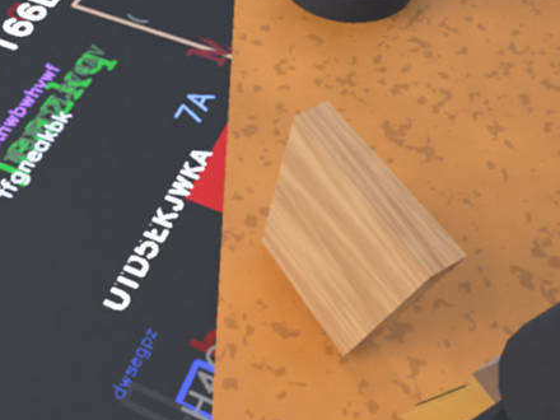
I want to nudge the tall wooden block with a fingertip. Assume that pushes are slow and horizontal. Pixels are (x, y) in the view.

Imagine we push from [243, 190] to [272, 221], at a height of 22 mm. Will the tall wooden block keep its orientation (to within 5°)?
Yes.
